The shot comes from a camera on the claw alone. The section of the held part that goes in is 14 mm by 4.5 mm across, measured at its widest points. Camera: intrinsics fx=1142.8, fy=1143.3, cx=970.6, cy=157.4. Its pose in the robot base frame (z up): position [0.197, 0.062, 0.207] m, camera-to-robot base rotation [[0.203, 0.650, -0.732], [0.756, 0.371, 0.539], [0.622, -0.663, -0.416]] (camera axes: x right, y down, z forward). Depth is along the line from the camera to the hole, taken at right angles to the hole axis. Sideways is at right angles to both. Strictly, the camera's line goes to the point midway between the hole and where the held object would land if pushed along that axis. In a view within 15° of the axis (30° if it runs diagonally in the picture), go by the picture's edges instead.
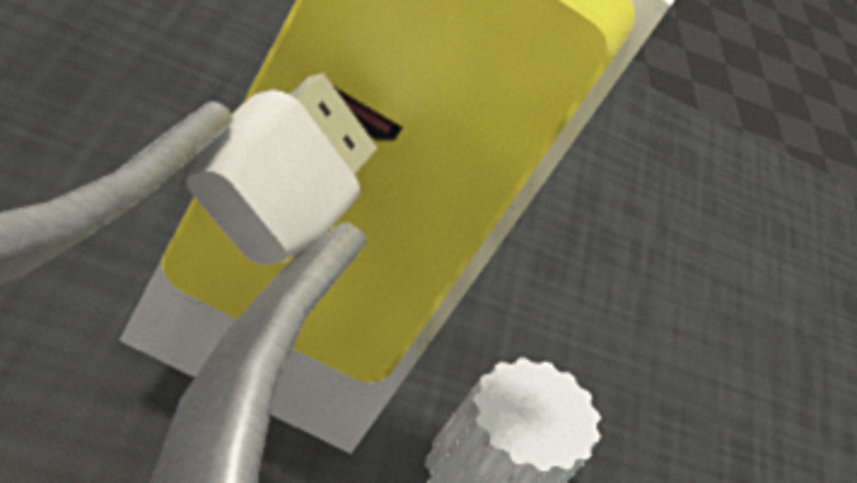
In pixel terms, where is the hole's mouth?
[352, 112]
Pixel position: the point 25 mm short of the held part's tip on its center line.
[242, 213]
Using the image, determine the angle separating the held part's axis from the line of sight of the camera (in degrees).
46°
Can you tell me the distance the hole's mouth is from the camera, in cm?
20.5 cm
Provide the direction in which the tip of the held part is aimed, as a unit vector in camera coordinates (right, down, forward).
[0.07, -0.57, 0.82]
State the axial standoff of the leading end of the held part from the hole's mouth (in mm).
4 mm
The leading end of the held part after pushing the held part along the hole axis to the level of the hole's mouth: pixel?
[353, 100]
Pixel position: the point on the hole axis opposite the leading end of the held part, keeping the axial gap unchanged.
[339, 126]
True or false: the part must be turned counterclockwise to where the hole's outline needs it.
True
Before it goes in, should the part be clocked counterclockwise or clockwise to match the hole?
counterclockwise
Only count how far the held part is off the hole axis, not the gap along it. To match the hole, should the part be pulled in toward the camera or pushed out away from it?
Pushed out
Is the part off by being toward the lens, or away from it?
Toward the lens, 2 mm.
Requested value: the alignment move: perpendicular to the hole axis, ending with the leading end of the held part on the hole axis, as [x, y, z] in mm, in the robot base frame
[0.2, 0.8, -2.2]
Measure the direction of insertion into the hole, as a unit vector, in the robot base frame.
[-0.96, 0.29, 0.00]
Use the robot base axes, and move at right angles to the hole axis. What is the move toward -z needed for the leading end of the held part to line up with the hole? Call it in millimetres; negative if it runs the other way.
+2
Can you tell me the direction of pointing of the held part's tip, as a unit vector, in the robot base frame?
[-0.96, 0.28, 0.09]
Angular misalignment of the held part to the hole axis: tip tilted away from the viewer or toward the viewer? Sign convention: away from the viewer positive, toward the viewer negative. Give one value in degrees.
-5
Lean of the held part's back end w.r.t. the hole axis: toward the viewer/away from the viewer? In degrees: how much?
Away, 5°
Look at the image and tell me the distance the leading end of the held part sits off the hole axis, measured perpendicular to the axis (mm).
2 mm
